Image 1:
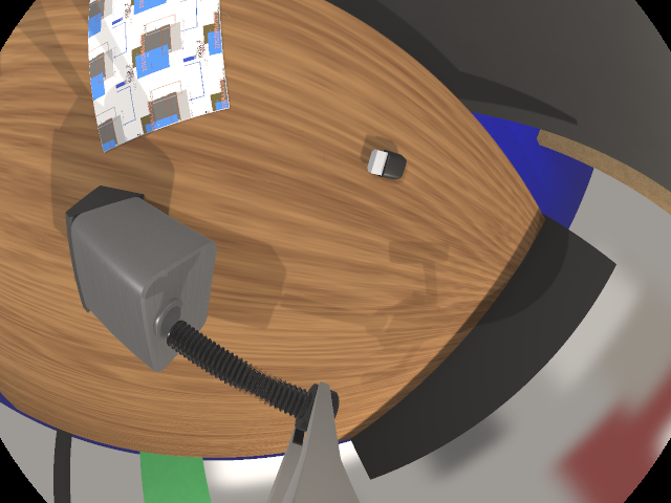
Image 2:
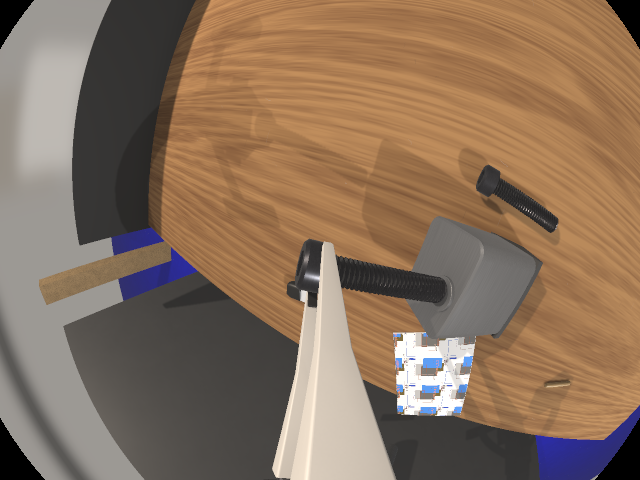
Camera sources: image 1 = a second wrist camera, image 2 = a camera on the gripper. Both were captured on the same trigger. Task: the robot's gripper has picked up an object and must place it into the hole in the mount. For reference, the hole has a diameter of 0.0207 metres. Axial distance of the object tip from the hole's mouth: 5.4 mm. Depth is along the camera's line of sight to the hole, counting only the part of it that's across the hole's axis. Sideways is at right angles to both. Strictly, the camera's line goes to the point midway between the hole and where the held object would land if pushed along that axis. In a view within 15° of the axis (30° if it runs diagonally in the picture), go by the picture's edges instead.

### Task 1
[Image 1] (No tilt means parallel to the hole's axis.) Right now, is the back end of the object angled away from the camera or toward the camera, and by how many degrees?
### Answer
Away from the camera, 2 degrees

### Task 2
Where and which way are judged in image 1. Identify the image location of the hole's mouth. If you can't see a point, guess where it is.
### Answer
[171, 320]

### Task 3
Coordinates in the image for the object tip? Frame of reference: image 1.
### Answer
[175, 332]

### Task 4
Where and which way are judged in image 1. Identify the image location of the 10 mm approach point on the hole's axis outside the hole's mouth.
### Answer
[183, 328]

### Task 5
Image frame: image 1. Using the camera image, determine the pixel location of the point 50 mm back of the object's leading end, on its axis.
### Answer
[243, 376]

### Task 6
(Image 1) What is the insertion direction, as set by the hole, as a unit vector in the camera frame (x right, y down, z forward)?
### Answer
[-0.91, -0.42, 0.00]

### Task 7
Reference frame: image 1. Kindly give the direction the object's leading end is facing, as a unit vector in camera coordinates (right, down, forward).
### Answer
[-0.89, -0.46, -0.02]

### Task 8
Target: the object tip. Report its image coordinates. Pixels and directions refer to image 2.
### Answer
[438, 290]

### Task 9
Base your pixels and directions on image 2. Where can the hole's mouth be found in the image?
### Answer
[439, 293]

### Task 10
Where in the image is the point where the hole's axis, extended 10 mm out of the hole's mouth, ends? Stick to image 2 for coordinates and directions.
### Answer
[429, 292]

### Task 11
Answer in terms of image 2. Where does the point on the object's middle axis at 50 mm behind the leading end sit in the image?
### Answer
[383, 280]

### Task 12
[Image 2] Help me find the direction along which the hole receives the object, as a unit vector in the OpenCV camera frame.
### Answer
[0.97, 0.19, 0.16]

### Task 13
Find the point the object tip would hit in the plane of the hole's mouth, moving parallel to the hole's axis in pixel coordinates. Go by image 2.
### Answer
[443, 290]

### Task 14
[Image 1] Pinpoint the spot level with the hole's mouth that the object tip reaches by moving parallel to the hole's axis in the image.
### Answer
[168, 327]

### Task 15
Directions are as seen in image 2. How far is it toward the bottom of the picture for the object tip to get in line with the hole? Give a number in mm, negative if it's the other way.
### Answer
2.4

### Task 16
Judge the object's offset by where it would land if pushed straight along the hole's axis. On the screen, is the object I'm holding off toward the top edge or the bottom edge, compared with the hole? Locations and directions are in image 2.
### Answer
top

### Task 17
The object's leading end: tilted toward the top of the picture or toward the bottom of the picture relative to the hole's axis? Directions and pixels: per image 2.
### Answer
down

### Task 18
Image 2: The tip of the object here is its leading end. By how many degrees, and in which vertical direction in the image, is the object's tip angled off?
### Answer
2° down
